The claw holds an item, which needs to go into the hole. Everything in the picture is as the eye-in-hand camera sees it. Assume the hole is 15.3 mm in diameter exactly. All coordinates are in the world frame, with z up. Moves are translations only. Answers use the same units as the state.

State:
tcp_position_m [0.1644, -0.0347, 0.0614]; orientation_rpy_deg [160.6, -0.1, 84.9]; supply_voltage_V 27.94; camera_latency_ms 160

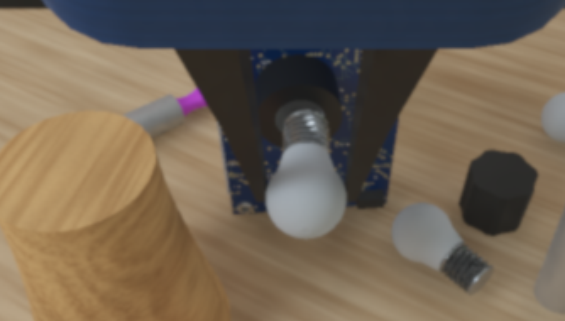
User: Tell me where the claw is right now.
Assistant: [0.1644, -0.0347, 0.0614]
